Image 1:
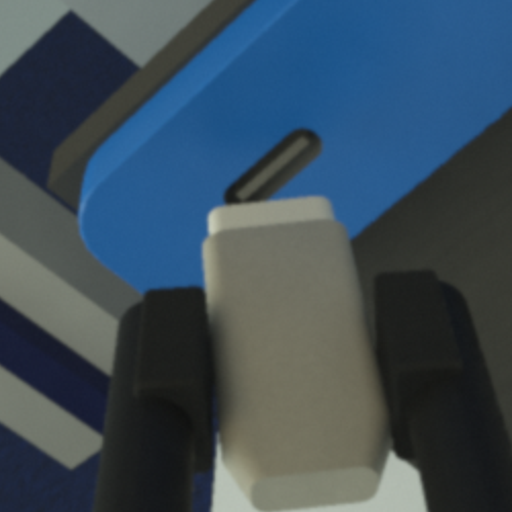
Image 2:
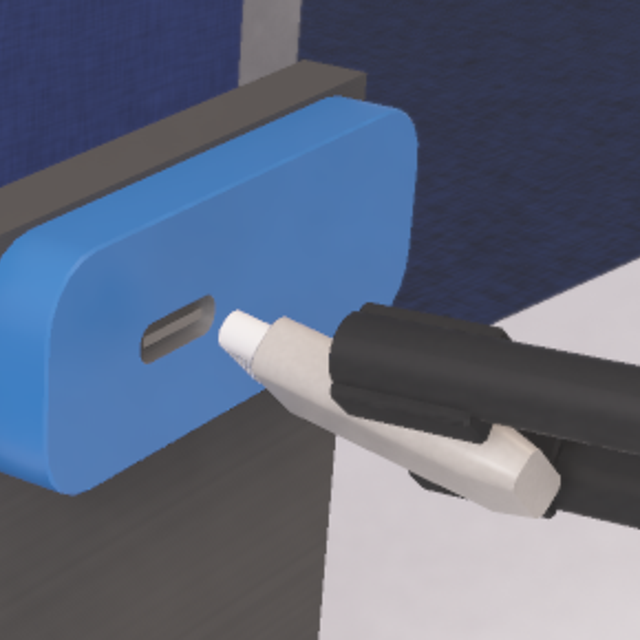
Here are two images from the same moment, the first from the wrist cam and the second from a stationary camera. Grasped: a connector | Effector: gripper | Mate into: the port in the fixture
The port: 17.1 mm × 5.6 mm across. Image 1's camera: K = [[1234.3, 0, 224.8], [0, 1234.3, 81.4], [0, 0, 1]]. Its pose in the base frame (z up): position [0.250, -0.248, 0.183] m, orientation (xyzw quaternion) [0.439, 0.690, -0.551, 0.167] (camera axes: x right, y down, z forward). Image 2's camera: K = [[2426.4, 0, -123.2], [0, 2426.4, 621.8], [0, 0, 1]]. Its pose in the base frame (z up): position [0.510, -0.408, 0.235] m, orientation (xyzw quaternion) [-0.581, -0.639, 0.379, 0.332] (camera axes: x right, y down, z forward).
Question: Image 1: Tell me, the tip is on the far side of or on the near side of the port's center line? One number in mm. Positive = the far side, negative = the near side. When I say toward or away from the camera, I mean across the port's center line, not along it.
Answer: -0.2
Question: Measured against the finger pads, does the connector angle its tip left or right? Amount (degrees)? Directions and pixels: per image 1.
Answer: left, 3 degrees
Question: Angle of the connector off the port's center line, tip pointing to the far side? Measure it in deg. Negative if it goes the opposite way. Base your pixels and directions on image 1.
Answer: -8
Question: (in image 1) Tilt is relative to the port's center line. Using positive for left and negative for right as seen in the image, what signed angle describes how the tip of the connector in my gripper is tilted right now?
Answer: 2°
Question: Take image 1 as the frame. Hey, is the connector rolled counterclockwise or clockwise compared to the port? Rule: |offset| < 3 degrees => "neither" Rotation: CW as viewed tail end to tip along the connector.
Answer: clockwise
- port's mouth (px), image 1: [272, 172]
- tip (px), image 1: [270, 214]
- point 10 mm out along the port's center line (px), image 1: [277, 211]
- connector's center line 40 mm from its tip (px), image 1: [310, 463]
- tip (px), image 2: [246, 345]
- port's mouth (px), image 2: [178, 329]
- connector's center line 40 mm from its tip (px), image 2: [513, 473]
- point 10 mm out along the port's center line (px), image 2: [242, 347]
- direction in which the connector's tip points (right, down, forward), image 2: [-0.71, -0.44, 0.55]
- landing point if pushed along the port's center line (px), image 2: [175, 324]
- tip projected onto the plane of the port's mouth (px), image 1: [265, 171]
